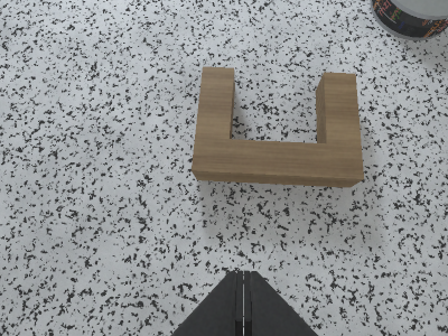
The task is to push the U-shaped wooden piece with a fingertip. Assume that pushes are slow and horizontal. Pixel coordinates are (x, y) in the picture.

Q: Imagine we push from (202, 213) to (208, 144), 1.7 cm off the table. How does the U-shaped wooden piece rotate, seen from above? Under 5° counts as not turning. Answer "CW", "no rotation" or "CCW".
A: CW
